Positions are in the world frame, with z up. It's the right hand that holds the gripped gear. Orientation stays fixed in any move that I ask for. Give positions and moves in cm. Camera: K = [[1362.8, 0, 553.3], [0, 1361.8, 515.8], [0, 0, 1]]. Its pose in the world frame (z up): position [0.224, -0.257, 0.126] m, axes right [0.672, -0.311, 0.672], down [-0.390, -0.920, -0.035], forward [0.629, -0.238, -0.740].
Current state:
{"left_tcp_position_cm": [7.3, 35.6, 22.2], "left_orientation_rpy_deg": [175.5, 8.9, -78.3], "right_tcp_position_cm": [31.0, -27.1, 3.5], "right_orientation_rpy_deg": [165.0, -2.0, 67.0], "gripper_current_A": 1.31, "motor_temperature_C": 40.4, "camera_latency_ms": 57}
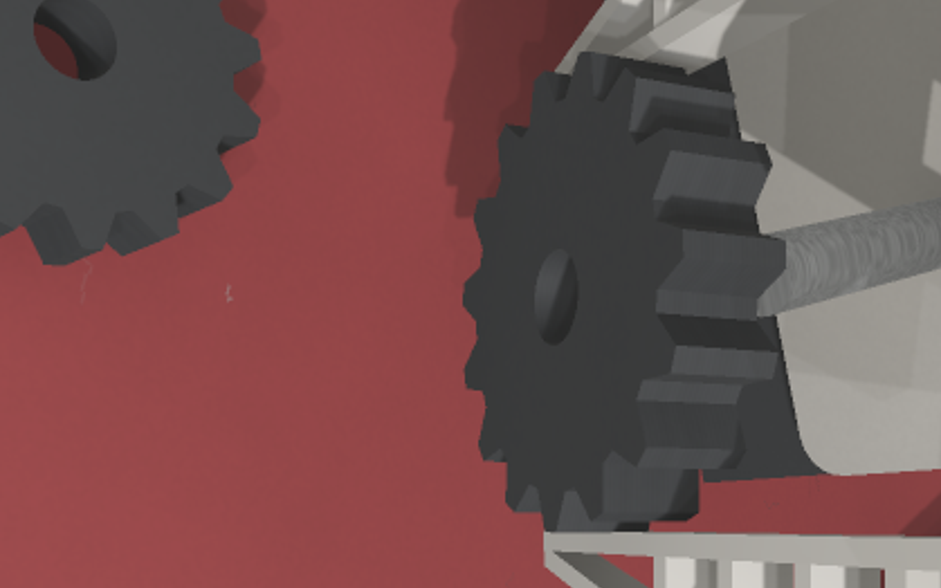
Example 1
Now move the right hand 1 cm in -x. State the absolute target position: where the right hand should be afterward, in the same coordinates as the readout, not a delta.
[30.0, -27.1, 3.5]
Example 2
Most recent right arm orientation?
[165.0, -2.0, 67.0]
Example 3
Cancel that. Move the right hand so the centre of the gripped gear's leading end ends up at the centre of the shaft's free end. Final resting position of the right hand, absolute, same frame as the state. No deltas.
[32.5, -27.3, 3.5]
